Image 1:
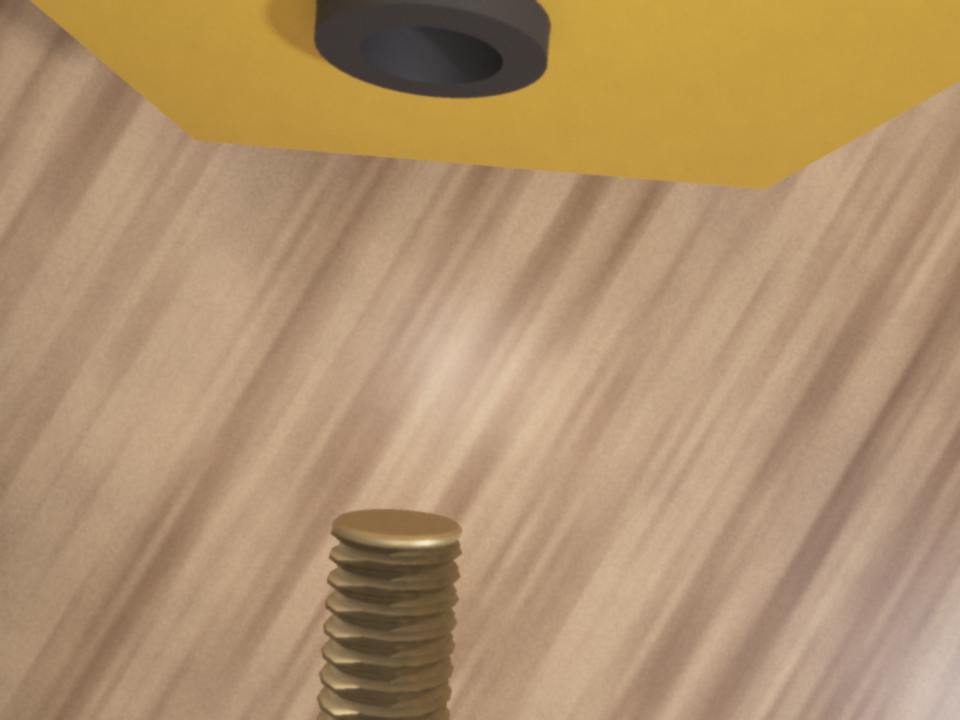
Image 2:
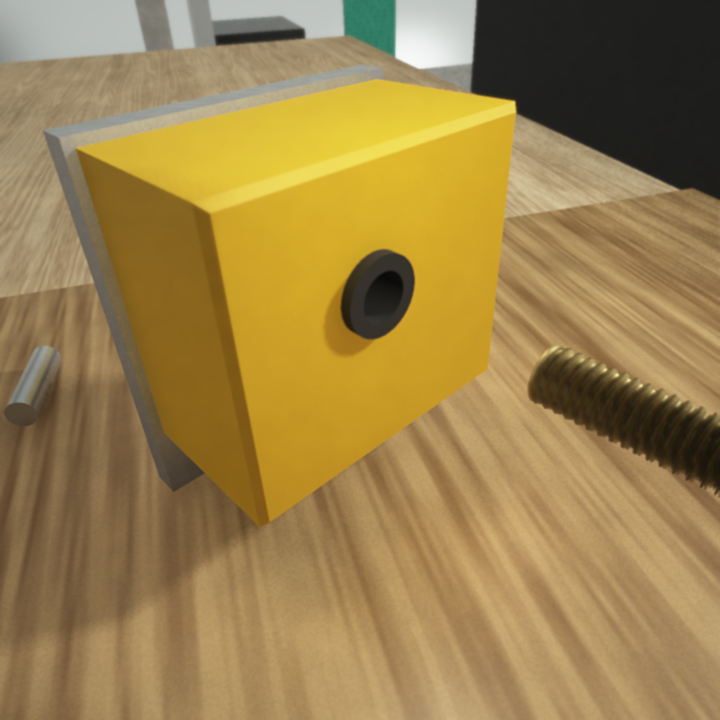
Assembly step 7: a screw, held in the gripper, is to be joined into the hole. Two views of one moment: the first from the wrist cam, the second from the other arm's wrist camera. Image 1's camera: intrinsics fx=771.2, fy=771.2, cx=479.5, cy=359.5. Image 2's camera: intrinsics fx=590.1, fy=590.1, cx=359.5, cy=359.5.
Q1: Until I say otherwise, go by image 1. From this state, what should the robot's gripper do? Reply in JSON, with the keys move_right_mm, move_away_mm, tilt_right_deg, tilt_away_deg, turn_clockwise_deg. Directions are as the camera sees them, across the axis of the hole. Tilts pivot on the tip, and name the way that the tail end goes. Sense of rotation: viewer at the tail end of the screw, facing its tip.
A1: {"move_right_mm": -0.2, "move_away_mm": 0.2, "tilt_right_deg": 0, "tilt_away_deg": 0, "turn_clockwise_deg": 0}
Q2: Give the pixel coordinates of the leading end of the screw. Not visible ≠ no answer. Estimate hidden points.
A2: [398, 521]
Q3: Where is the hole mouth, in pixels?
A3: [431, 57]
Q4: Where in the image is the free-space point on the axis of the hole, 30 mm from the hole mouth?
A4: [406, 392]
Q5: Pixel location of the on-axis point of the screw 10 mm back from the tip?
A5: [389, 633]
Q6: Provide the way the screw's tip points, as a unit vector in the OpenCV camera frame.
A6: [0.08, -1.00, 0.00]
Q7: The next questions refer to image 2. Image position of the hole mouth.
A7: [384, 297]
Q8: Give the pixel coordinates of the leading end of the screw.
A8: [544, 372]
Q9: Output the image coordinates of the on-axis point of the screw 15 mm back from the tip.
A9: [622, 409]
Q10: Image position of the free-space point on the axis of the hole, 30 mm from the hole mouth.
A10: [492, 349]
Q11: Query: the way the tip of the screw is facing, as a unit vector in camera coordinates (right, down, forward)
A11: [-0.69, -0.40, 0.61]
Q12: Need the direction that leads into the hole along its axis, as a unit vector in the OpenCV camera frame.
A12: [-0.68, -0.40, 0.61]
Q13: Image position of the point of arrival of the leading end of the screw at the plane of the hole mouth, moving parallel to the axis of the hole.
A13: [384, 296]
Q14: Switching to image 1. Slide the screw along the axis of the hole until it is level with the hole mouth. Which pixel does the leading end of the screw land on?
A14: [433, 57]
